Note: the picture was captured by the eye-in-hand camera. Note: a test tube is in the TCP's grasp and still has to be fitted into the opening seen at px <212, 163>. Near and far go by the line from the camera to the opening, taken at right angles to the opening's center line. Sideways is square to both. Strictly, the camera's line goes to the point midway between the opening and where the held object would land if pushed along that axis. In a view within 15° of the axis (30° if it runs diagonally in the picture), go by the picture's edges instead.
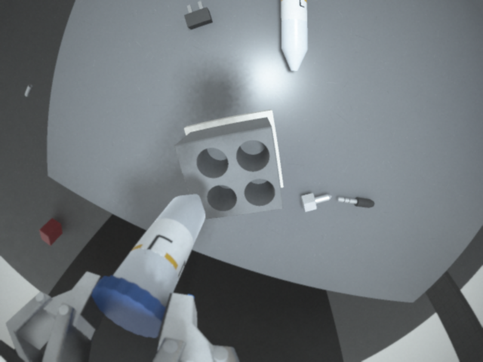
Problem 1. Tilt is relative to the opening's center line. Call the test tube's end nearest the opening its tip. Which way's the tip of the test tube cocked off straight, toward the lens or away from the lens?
Away
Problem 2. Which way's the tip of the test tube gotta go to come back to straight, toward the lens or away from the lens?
Toward
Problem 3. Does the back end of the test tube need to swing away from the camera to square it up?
Yes
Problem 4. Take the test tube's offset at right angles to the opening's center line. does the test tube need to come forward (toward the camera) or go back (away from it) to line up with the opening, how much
forward, 16.9 mm
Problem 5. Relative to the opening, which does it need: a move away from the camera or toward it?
toward
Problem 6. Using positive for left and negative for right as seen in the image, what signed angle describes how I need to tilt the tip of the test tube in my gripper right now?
4°
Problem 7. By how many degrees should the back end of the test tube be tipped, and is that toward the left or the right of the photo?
4°, toward the right.
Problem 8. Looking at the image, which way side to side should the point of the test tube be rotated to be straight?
Left
